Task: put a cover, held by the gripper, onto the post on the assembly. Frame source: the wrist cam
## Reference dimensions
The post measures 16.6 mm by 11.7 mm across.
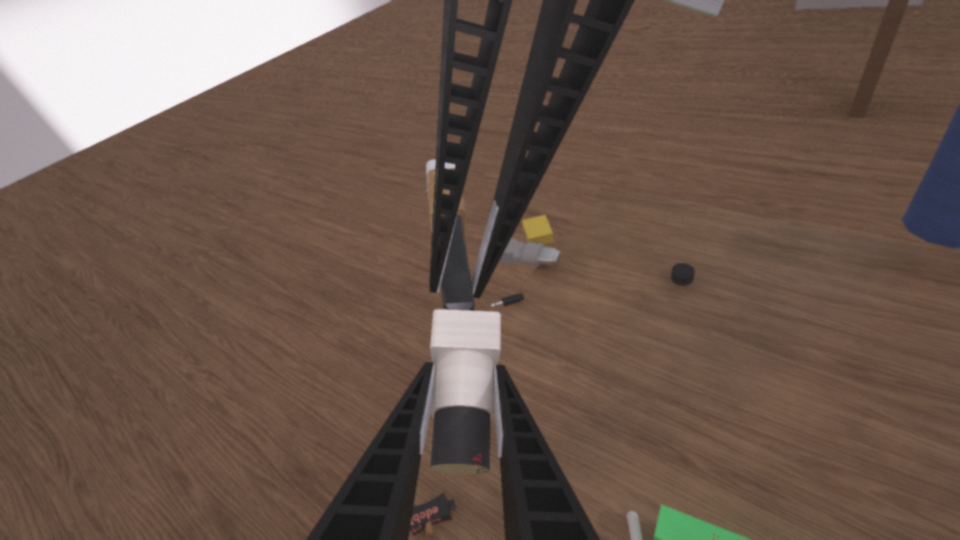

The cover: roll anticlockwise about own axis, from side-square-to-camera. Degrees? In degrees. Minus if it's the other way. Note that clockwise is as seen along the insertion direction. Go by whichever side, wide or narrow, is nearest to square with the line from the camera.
0
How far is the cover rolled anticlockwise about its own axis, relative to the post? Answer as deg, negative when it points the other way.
0
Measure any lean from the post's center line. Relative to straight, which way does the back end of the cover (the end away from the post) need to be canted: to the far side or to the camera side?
Camera side
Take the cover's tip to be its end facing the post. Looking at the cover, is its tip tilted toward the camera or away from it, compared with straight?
toward
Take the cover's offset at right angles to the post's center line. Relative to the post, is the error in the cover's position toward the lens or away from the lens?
Toward the lens
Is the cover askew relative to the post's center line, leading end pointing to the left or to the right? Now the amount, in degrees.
9° right
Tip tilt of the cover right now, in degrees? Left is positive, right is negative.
-9°
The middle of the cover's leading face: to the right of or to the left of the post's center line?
Right
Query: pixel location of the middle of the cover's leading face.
(466, 327)
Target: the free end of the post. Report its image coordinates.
(459, 321)
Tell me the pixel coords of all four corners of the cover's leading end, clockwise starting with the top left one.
(433, 308), (501, 311), (495, 342), (436, 340)
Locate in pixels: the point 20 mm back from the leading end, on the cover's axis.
(464, 380)
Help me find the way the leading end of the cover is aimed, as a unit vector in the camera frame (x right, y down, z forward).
[0.03, -0.86, 0.52]
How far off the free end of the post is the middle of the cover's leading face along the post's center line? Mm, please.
7.2 mm
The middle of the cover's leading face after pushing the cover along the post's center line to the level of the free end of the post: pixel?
(464, 312)
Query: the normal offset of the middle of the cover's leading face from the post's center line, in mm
5.3
